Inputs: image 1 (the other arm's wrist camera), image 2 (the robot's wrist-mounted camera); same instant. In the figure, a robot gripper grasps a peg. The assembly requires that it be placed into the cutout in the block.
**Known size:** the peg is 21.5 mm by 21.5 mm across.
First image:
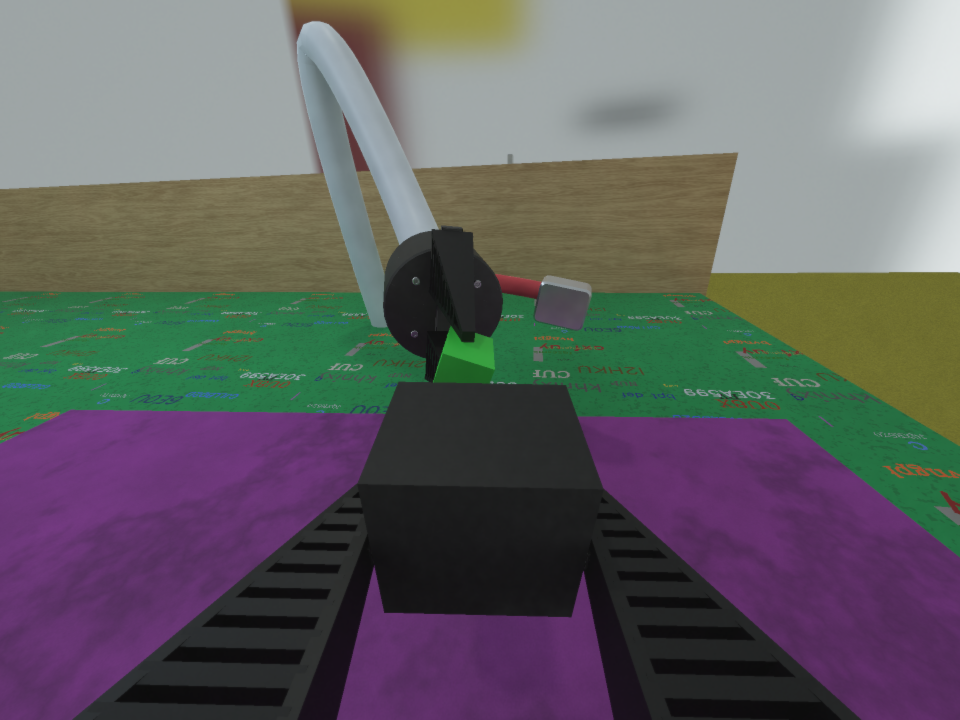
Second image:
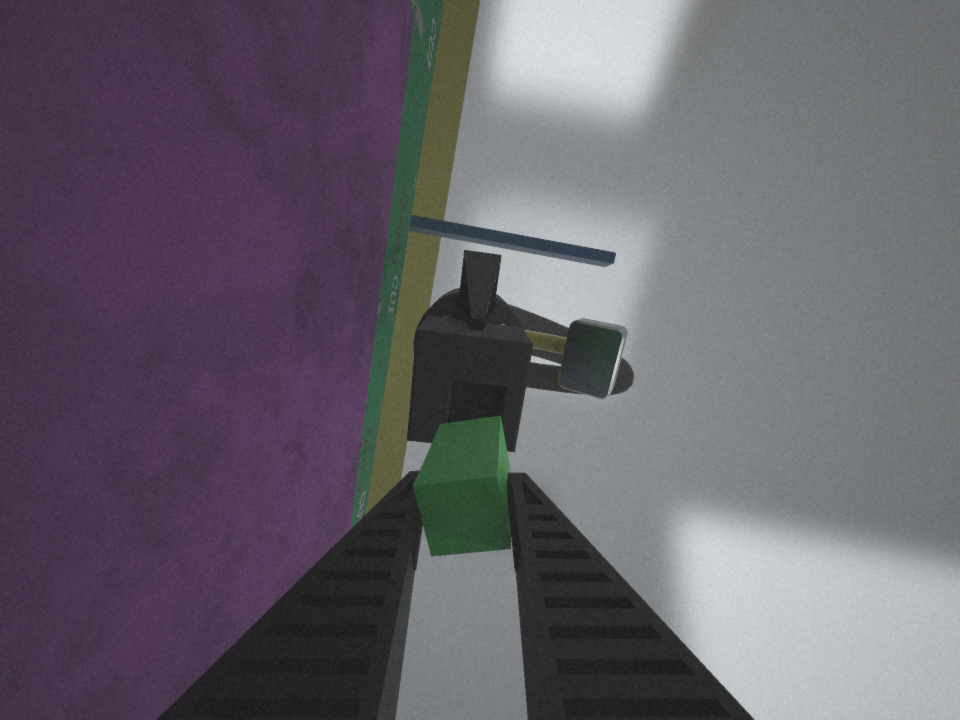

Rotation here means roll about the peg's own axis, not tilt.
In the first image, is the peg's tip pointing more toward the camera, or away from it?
toward

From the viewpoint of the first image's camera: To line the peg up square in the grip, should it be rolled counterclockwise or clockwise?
counterclockwise

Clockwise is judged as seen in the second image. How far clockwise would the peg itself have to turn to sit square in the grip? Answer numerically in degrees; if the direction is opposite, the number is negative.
12
